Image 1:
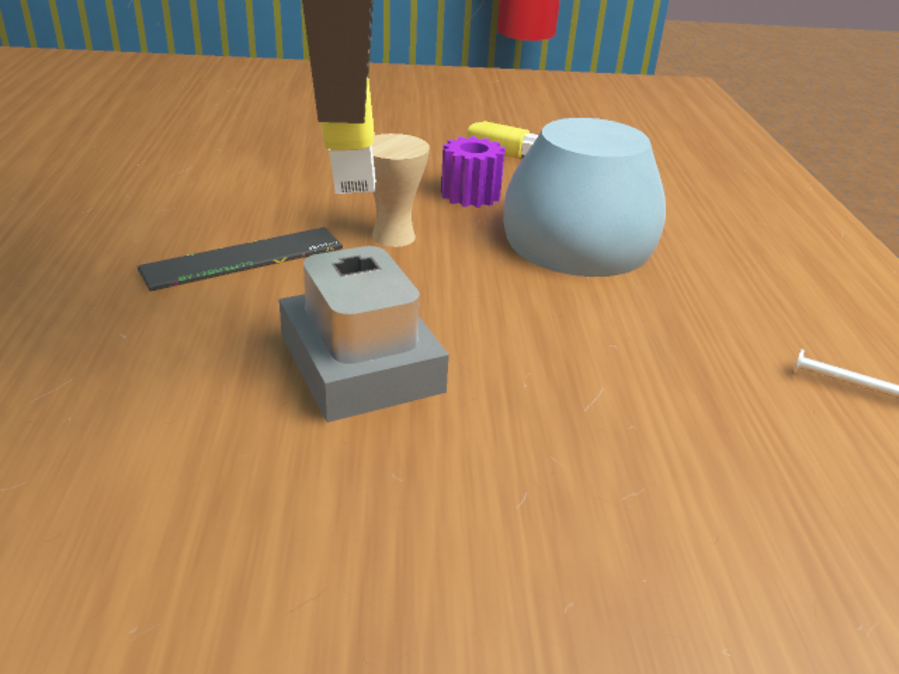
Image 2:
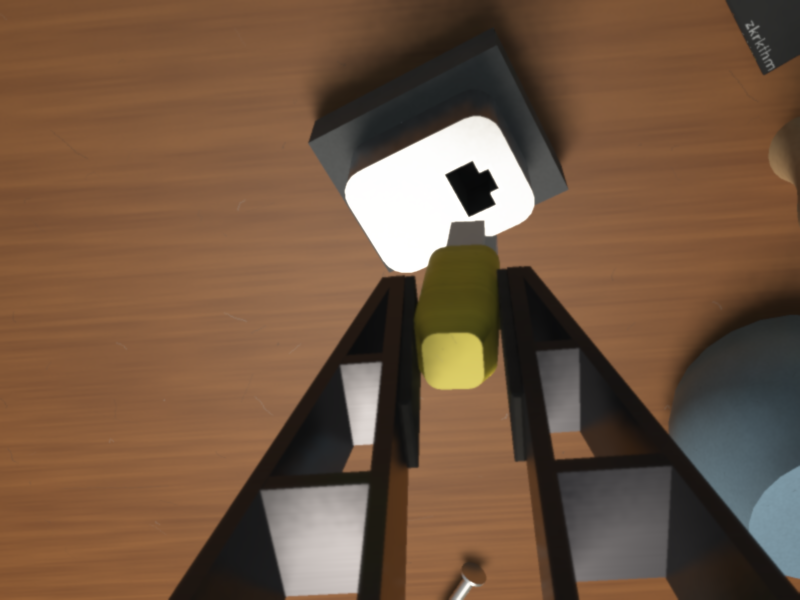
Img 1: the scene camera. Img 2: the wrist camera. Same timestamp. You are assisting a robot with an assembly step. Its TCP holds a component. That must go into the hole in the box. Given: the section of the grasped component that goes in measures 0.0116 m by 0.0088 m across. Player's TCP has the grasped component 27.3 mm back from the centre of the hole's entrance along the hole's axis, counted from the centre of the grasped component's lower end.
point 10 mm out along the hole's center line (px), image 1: (356, 238)
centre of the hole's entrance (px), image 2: (470, 189)
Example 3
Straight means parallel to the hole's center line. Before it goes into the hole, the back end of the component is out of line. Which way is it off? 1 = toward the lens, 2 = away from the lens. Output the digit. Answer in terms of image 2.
1
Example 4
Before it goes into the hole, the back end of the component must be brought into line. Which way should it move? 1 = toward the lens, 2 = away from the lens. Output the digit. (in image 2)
2
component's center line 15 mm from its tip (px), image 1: (349, 140)
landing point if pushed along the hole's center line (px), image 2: (465, 190)
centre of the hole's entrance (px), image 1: (356, 266)
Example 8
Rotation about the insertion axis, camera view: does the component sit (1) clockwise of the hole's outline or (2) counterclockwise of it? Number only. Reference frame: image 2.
1
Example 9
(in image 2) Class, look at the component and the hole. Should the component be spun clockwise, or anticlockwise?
anticlockwise
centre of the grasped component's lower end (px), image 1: (355, 187)
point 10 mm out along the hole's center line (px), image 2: (472, 209)
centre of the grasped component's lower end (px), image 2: (469, 247)
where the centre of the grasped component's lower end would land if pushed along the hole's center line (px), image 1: (356, 268)
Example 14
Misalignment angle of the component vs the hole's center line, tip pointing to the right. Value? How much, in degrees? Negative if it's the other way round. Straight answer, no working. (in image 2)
+5
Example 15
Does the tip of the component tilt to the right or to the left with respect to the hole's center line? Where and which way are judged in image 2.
right
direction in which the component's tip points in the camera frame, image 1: [0.04, 0.77, 0.63]
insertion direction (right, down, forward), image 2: [0.03, -0.51, 0.86]
